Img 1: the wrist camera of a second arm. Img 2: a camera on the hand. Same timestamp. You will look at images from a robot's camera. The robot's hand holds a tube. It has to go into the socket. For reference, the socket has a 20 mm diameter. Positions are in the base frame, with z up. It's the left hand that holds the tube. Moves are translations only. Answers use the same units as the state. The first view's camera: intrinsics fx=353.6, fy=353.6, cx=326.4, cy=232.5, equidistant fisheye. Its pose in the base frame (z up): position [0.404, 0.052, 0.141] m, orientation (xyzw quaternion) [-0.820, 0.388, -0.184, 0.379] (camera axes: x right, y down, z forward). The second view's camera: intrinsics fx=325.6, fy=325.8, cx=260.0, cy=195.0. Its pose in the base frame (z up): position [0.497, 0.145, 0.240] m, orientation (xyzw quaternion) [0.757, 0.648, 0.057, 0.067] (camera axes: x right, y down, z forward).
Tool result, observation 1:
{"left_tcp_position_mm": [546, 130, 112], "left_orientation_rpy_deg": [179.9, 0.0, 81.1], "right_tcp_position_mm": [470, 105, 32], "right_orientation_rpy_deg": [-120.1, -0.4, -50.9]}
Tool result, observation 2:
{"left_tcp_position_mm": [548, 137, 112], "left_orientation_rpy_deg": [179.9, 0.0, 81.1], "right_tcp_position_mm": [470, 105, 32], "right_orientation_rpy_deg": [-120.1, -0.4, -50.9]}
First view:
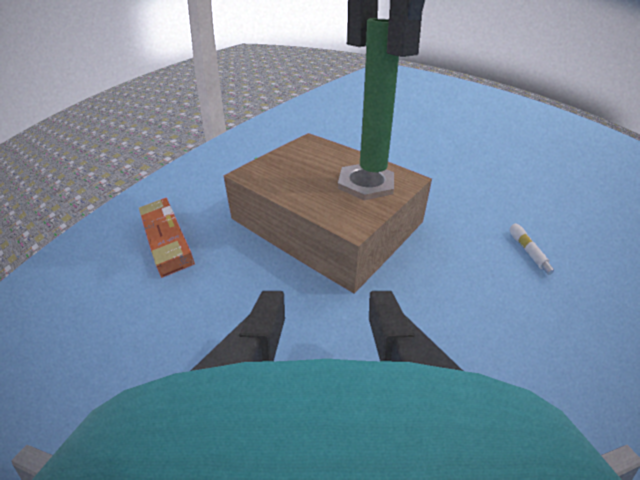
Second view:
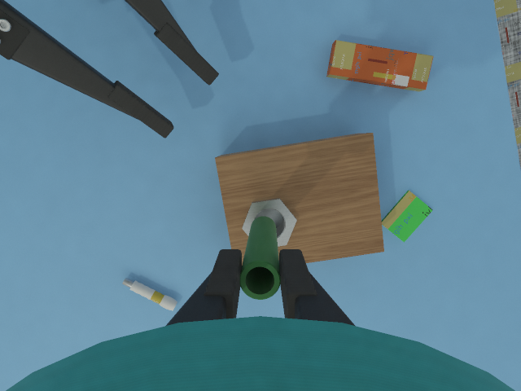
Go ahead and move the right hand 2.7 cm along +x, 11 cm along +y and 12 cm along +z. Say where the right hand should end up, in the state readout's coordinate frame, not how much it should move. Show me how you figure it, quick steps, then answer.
Now at [470, 105, 32]
Move by [27, 110, 120]
x: 470 + 27 = 497
y: 105 + 110 = 215
z: 32 + 120 = 152
Final answer: [497, 215, 152]
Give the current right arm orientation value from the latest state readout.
[-120.1, -0.4, -50.9]
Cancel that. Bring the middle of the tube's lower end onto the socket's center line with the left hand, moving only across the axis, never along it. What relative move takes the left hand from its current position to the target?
[1, 4, 0]
